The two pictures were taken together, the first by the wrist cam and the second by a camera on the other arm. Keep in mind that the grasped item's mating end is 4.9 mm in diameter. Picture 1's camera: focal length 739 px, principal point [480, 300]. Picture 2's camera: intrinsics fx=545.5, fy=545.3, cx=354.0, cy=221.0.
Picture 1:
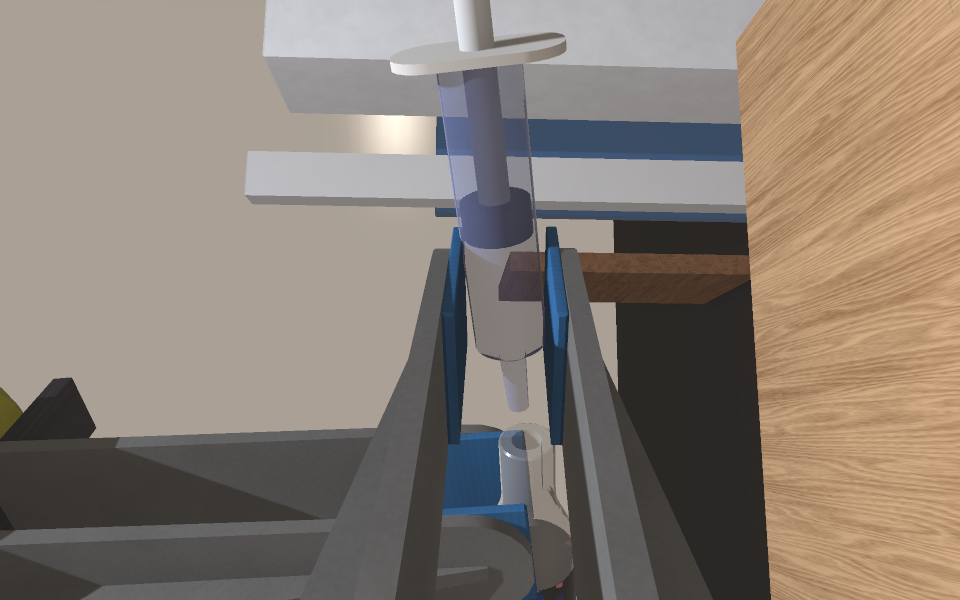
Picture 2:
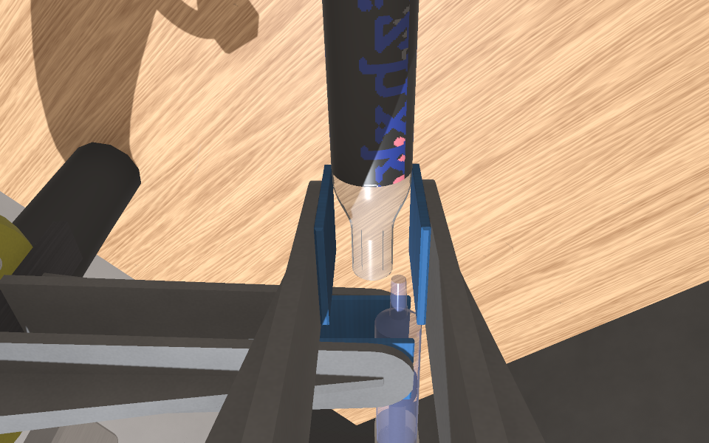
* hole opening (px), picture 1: [526, 439]
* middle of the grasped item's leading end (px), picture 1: [518, 405]
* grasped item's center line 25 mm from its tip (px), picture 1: [505, 291]
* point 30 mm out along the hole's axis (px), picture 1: [521, 298]
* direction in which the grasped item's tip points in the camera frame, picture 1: [0.12, 0.86, 0.49]
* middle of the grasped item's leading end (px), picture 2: [398, 279]
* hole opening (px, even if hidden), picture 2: [372, 268]
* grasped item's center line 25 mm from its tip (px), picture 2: [397, 349]
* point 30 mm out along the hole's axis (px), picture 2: [373, 348]
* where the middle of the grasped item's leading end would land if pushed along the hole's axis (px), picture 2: [399, 271]
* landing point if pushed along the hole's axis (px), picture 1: [518, 416]

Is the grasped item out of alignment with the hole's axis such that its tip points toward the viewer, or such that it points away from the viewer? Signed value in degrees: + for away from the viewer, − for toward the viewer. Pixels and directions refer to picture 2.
3

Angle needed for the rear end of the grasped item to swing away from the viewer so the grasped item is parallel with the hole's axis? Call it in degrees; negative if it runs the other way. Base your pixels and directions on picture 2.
3

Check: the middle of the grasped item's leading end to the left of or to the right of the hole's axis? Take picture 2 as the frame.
right

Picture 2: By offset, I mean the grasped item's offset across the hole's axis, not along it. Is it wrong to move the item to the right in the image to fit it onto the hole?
Yes

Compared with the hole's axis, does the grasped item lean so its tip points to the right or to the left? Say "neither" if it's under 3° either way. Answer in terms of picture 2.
neither

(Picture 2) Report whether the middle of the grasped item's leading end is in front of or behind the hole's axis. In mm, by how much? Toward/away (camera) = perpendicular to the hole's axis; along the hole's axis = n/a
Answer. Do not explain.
1.1 mm in front

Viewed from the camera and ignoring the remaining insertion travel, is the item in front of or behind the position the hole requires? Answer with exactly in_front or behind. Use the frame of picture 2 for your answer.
in_front

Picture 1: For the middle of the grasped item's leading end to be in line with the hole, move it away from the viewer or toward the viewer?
toward

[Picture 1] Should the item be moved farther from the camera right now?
No
